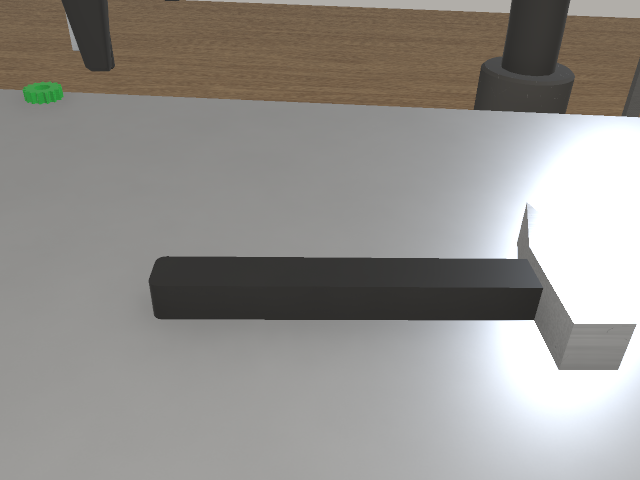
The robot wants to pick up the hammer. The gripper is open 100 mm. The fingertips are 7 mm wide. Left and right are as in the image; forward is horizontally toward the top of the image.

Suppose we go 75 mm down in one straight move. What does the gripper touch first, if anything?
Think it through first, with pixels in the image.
Path of the gripper's tip: (144, 28) to (165, 199)
Height above the table: 135 mm to 60 mm
Nothing is in the way.
Answer: Nothing
